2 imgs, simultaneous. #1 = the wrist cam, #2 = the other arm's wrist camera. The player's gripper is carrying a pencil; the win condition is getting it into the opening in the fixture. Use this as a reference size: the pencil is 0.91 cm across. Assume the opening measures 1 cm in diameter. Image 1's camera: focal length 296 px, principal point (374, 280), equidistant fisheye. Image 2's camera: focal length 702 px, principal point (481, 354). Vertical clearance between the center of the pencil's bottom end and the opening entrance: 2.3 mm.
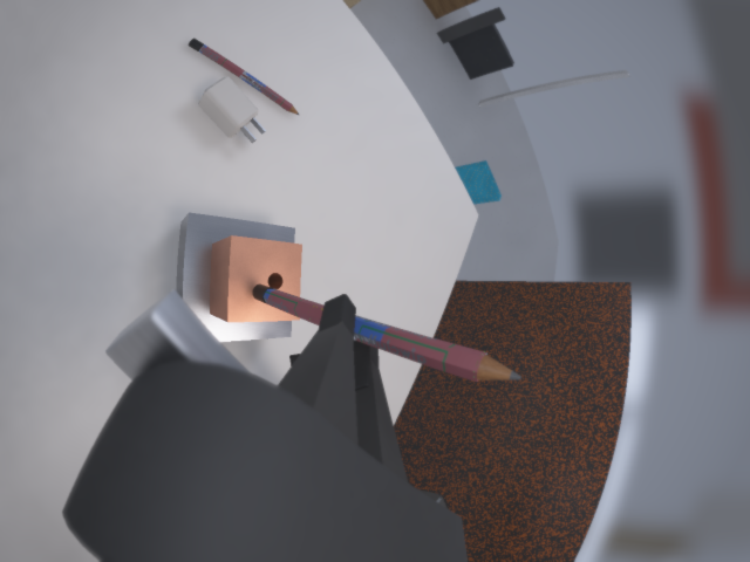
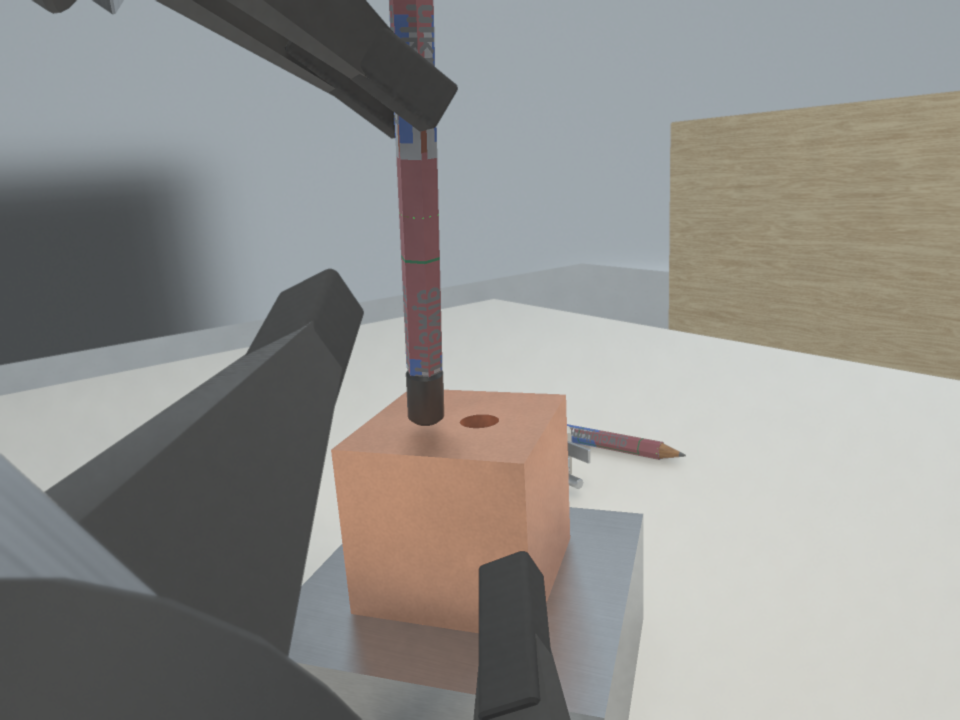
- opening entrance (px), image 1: (275, 281)
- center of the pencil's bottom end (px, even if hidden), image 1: (258, 291)
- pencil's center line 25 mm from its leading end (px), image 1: (282, 300)
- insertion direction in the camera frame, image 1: [-0.71, -0.01, 0.70]
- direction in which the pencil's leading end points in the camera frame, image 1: [-0.77, -0.15, 0.62]
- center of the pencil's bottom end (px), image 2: (426, 418)
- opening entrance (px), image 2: (479, 421)
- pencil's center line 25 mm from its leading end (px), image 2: (422, 325)
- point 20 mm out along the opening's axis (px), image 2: (474, 344)
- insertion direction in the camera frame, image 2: [0.06, 0.97, 0.25]
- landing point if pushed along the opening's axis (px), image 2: (426, 427)
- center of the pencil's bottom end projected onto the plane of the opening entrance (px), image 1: (256, 291)
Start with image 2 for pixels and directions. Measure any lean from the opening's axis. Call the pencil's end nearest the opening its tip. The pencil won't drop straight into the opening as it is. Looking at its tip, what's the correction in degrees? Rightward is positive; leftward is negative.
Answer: +2.7°
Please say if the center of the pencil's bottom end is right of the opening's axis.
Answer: no
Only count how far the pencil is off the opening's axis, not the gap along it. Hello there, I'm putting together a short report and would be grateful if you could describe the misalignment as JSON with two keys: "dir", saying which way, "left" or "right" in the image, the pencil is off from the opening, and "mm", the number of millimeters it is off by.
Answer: {"dir": "left", "mm": 13.2}
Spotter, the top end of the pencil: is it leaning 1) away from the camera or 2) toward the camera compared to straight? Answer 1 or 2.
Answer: 2
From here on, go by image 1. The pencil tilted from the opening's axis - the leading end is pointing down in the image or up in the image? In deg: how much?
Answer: up, 7.9 degrees
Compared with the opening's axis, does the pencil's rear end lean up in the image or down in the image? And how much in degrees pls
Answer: down, 7.9 degrees
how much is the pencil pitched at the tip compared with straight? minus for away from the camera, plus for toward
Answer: +6.3°
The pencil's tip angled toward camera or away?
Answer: toward
